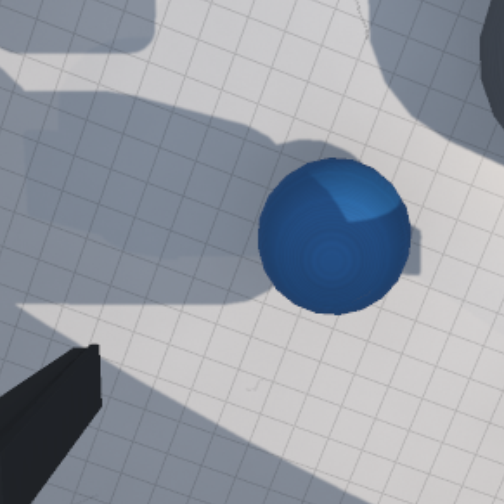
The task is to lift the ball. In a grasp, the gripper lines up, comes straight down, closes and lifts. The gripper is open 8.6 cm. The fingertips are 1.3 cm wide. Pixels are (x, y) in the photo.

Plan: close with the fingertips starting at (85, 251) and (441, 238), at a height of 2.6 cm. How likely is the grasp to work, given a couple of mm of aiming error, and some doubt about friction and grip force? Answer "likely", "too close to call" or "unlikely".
too close to call
